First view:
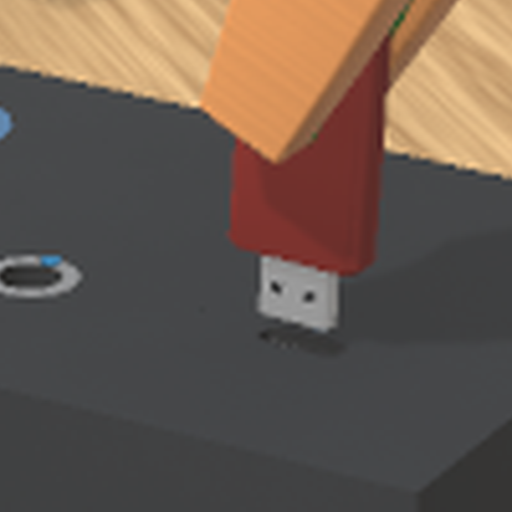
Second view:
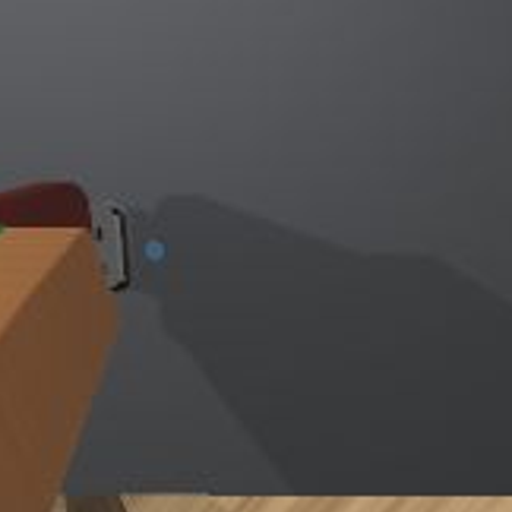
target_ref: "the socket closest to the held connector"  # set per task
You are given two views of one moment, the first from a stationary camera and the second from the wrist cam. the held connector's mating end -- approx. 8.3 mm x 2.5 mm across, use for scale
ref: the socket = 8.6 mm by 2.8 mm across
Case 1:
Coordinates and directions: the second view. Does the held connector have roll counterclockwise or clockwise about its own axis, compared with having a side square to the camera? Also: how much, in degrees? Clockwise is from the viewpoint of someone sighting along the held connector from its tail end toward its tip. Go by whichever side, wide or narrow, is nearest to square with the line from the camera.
21 deg clockwise
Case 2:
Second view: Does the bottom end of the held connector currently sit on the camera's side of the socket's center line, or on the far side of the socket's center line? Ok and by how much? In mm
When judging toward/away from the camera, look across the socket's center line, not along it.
0.5 mm to the camera's side
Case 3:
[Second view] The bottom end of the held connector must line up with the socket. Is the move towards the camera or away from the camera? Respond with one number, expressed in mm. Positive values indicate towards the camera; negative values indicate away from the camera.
-0.5
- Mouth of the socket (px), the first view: (301, 342)
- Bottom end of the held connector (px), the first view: (297, 319)
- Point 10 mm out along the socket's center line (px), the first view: (304, 247)
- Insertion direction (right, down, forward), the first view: [-0.05, 0.96, 0.26]
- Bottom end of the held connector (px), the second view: (105, 246)
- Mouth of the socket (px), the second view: (114, 249)
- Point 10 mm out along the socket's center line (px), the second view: (60, 266)
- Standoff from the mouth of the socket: 2.2 mm
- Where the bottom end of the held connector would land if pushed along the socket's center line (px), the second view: (116, 242)
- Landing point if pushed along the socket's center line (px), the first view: (296, 339)
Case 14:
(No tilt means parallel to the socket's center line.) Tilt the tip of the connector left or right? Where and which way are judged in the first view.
Right
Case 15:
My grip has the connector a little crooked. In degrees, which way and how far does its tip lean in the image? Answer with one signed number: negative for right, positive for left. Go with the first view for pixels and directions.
2°
